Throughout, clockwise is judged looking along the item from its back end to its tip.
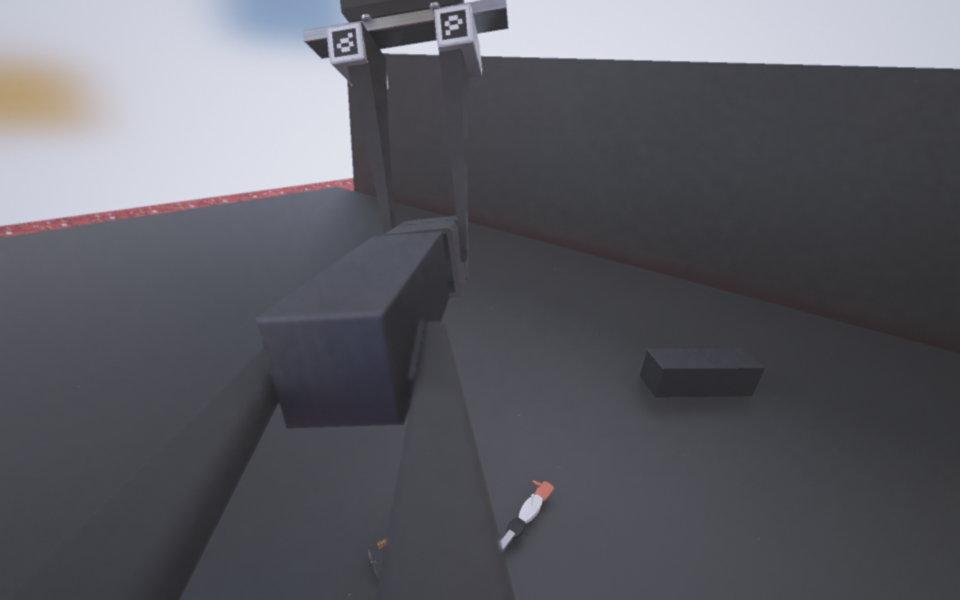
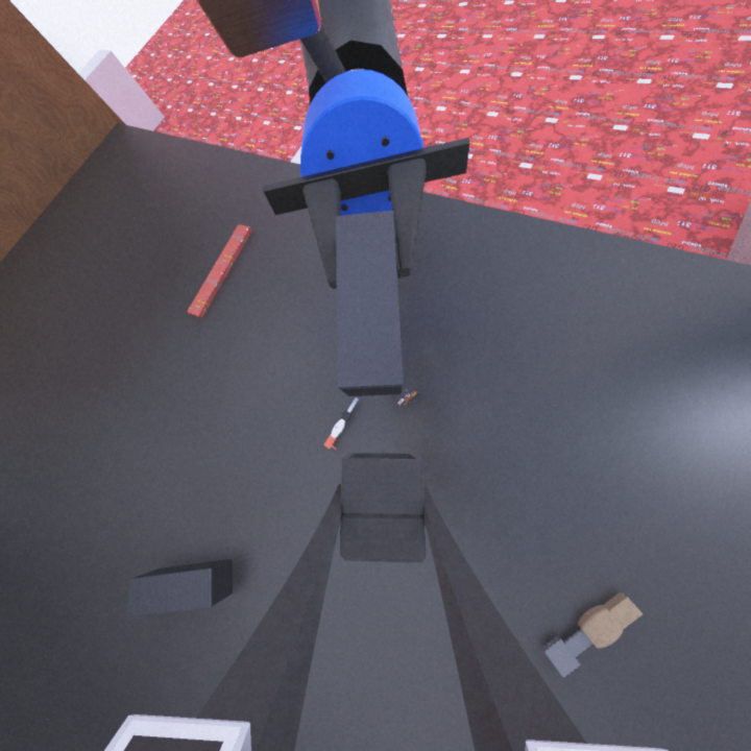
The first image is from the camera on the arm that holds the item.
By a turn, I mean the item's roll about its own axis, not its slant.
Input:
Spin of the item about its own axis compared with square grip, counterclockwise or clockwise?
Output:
counterclockwise
